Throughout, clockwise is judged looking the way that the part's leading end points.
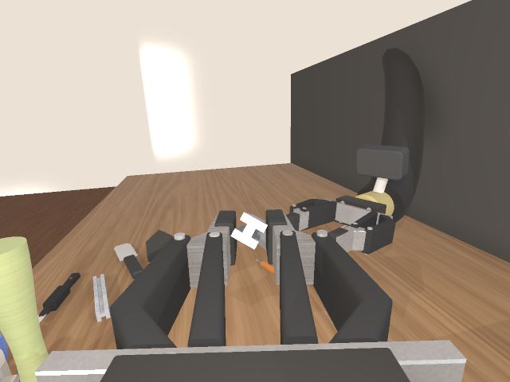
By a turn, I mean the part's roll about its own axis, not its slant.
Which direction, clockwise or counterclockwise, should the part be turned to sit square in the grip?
Counterclockwise
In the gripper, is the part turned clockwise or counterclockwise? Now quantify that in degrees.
Clockwise, 30°
